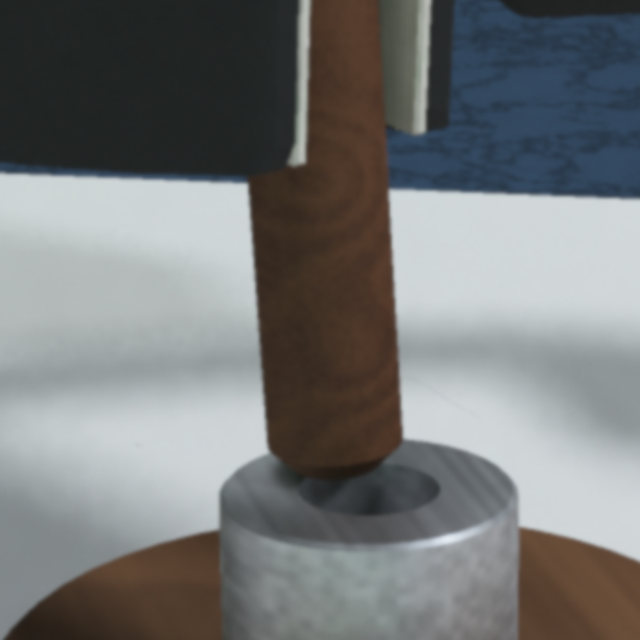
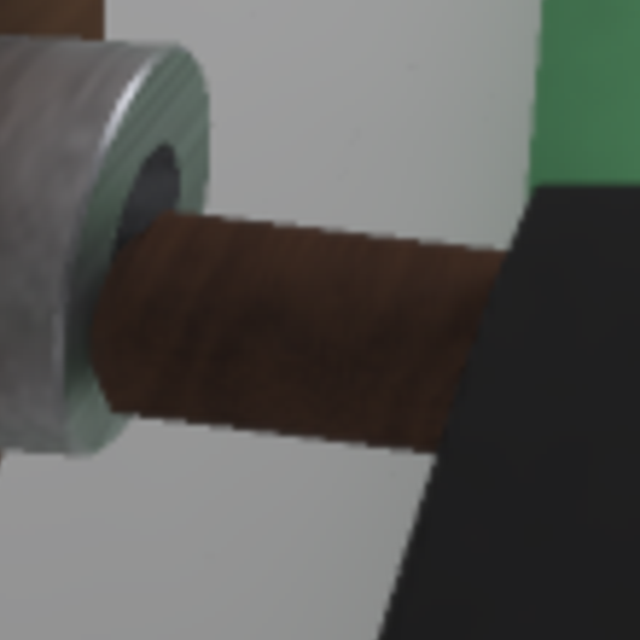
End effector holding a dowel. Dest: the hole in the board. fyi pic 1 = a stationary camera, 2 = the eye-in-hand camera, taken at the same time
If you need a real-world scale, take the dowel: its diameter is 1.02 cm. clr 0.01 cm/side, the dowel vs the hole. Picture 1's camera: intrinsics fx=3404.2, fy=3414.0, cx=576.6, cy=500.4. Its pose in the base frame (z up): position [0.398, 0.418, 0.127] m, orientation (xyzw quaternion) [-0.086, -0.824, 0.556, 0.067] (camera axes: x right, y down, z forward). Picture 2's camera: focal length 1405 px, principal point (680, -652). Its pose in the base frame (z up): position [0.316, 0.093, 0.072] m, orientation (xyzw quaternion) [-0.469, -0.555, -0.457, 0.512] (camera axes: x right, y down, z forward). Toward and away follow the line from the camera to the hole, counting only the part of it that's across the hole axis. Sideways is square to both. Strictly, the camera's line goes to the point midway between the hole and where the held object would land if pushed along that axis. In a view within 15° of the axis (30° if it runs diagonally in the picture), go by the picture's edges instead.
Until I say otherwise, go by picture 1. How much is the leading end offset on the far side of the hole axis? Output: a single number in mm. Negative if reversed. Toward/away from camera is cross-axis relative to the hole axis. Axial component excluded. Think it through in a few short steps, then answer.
Picture 1: leading end at (336, 463), hole at (369, 488)
Picture 2: leading end at (115, 305), hole at (145, 237)
Let g be the gap along the axis, d the offset away from picture 1's camera, and s the offset to the right in picture 1
s ≈ -2.4 mm
In picture 1 it looks 1.9 mm out along the axis: 0.93 g + 0.37 d = 1.9
In picture 2 it looks -0.9 mm out along the axis: 0.94 g - 0.32 d - 0.1 s = -0.9
Solving: g = 0.3 mm, d = 4.4 mm
Answer: 4.4

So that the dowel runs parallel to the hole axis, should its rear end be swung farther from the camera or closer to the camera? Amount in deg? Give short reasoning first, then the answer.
If it were straight, the dowel would be seen about 69° from end-on
It's seen about 68° from end-on
Its rear end leans 69 - 68 = 1° closer to the camera, so its leading end points farther from the camera
Answer: 1° farther

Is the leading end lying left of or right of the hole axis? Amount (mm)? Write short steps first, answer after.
Leading end at (336, 463), hole at (369, 488)
Gap along the axis ≈ 0.3 mm
Pushed straight in, it lands at (336, 467)
Its miss has a component of 32.1 px left
Scale that way ≈ 13.53 px/mm
Offset = 32.1 / 13.53 = 2.4 mm
Answer: 2.4 mm left

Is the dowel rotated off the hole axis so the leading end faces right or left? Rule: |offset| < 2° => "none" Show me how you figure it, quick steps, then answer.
Leading end at (336, 463)
30 mm back along its center line: (311, 72)
If it were straight, that would be at (332, 70)
The difference has a component of 21.2 px left
At about 14.07 px/mm, that's 21.2 / 14.07 = 1.5 mm
Its rear end leans asin(1.5 / 30) = 3° that way, so its leading end points right
Answer: right
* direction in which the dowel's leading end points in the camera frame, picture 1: [0.03, 0.92, 0.39]
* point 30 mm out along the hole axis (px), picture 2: (614, 267)
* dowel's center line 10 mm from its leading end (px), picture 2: (277, 325)
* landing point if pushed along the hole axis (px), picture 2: (110, 304)
